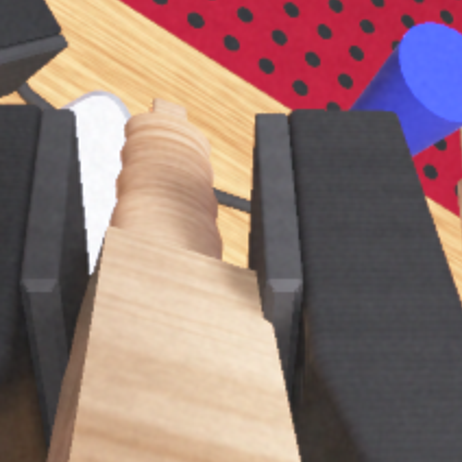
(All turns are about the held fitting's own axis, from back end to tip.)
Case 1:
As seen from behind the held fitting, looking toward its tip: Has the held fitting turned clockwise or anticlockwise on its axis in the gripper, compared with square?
clockwise
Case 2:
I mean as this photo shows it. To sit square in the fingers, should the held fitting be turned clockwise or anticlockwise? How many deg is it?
anticlockwise, 18°
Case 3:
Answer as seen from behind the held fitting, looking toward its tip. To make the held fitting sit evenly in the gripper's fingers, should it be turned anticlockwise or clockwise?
anticlockwise
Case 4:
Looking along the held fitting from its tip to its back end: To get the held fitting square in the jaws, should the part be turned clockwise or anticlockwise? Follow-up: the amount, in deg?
clockwise, 18°
